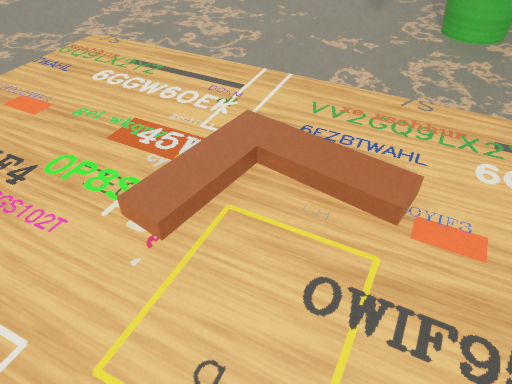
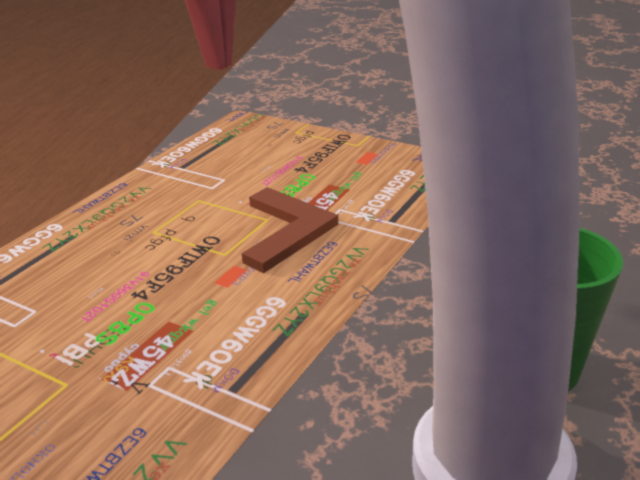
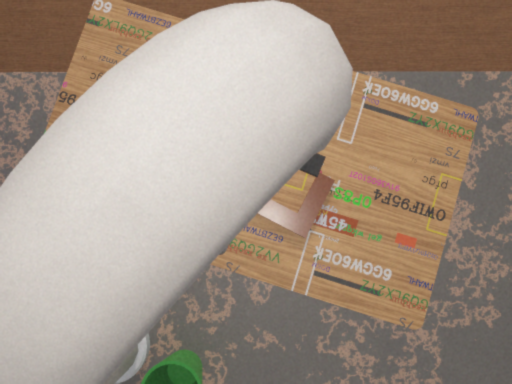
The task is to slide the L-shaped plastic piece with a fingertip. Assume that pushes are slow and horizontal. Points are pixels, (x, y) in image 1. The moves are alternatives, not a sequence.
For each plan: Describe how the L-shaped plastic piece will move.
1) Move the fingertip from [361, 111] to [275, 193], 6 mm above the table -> It slides, and turns clockwise by about 25° (seen from above).
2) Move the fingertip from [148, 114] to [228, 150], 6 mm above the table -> It slides along with almost no turn.
